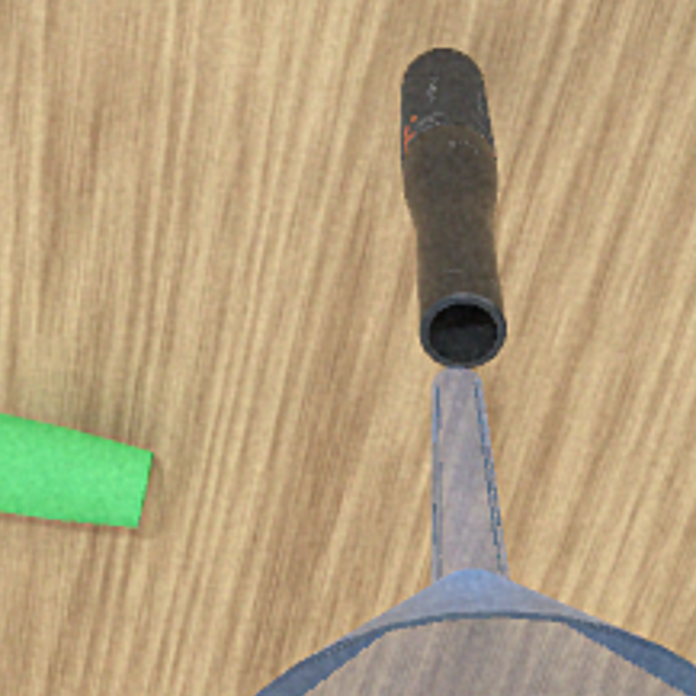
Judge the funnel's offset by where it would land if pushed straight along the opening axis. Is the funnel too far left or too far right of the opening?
left
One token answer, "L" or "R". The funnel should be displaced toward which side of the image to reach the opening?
R
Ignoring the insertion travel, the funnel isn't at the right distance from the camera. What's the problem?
It's too far from the camera.
